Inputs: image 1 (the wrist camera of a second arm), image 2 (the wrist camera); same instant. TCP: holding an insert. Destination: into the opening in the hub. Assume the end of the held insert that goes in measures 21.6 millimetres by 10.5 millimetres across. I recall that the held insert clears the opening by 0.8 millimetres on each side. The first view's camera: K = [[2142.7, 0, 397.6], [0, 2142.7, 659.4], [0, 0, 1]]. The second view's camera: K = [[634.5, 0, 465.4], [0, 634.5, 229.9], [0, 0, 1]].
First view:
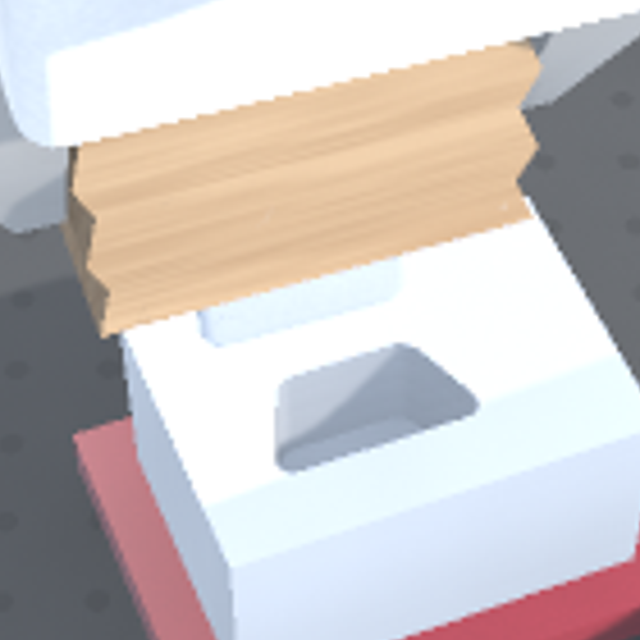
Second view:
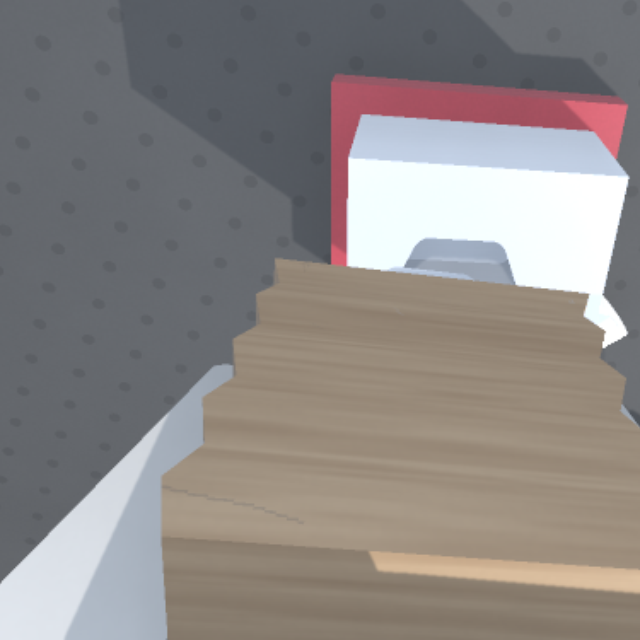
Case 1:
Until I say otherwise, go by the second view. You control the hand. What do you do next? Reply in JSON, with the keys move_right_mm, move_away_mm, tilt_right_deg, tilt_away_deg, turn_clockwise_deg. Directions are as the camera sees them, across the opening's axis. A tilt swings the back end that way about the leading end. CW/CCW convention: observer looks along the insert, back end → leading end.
{"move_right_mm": 5.6, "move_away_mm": 4.8, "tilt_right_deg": 1, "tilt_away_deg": 2, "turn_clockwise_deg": -3}
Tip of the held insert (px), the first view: (292,290)
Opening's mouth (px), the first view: (362,401)
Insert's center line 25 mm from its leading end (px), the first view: (277,105)
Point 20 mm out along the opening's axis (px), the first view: (364,278)
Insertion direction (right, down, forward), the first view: [-0.02, 0.51, 0.86]
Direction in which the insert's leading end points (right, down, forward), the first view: [0.01, 0.53, 0.85]
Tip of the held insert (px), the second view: (427,296)
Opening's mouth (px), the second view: (458,268)
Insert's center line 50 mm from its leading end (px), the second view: (418,581)
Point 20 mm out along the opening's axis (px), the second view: (464,331)
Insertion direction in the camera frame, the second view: [-0.06, -0.45, 0.89]
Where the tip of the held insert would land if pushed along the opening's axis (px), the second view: (427,247)
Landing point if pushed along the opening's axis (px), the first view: (295,390)
